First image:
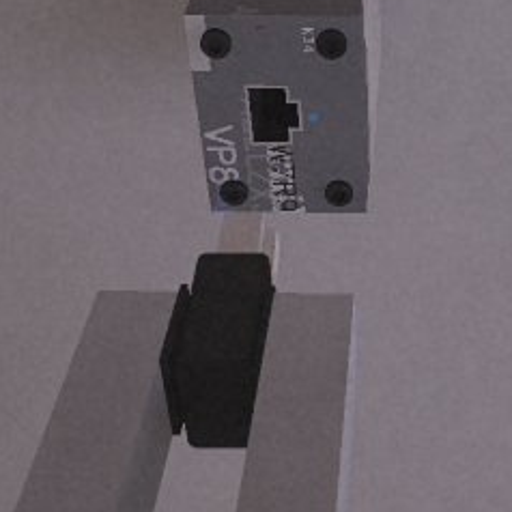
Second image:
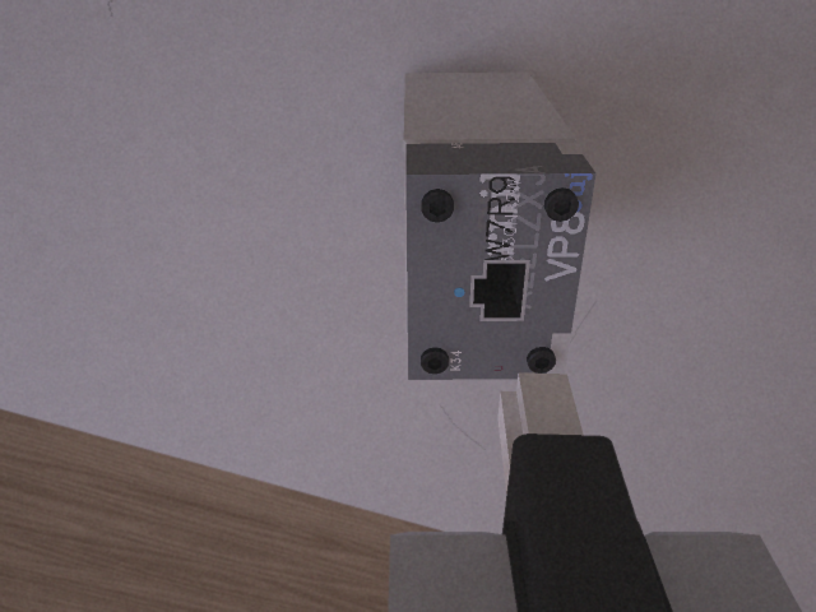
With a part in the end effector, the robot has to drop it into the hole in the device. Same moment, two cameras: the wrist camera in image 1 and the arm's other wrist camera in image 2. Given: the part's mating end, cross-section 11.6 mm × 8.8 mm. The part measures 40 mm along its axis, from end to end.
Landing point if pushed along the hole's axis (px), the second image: (504, 278)
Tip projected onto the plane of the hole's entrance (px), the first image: (270, 128)
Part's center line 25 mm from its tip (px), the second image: (567, 557)
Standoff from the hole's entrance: 36 mm
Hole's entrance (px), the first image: (269, 115)
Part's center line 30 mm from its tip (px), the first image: (228, 358)
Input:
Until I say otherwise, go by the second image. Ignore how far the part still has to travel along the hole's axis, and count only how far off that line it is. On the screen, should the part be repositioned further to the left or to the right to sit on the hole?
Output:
It should be repositioned further to the left.
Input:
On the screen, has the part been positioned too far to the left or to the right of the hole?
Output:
It has been positioned too far to the right.
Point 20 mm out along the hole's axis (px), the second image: (519, 353)
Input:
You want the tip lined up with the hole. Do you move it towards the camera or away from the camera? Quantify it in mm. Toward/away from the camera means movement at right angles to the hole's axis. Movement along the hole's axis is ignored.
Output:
Away, 3 mm
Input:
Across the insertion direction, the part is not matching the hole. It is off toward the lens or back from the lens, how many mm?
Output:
Toward the lens, 3 mm.
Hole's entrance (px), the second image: (504, 291)
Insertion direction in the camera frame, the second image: [0.00, -0.53, 0.85]
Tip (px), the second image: (537, 404)
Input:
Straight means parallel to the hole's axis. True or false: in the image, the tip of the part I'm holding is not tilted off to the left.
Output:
True
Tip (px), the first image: (246, 238)
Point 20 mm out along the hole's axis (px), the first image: (256, 172)
